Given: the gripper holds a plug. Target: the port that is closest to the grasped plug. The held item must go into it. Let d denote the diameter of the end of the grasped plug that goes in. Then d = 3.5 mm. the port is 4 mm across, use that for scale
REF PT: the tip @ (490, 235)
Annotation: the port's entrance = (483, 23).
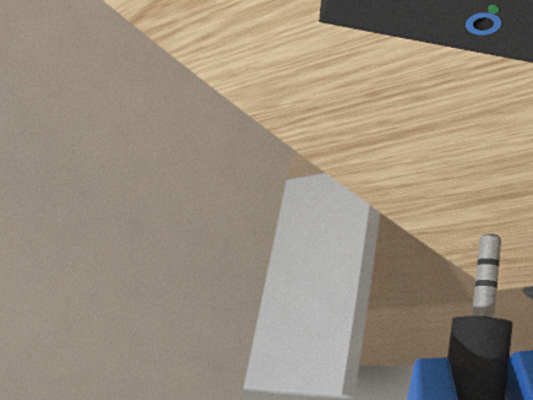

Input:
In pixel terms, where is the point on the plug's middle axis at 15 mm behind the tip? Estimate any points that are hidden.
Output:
(481, 327)
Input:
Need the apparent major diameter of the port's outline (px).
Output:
21
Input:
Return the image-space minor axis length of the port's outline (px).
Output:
13
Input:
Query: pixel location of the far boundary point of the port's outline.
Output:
(483, 30)
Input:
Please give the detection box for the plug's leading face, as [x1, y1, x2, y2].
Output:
[483, 233, 498, 237]
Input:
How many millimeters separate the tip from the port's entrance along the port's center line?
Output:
40.0 mm
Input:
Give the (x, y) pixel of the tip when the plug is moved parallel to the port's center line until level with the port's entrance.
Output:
(479, 36)
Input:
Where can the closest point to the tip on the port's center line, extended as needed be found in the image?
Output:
(496, 226)
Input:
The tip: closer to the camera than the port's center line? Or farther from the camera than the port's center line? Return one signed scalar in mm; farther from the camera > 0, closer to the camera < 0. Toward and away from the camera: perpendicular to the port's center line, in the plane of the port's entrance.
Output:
3.9
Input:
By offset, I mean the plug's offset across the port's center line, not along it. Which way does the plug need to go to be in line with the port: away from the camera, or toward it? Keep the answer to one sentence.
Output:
It needs to go toward the camera.
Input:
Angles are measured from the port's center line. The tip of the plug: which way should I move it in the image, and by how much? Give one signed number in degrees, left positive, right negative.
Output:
6.4°
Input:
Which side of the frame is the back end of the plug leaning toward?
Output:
Left
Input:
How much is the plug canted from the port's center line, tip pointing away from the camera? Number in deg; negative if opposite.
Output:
-4.5
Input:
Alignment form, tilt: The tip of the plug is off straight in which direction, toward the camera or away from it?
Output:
The tip is off straight by 4.5° toward the camera.
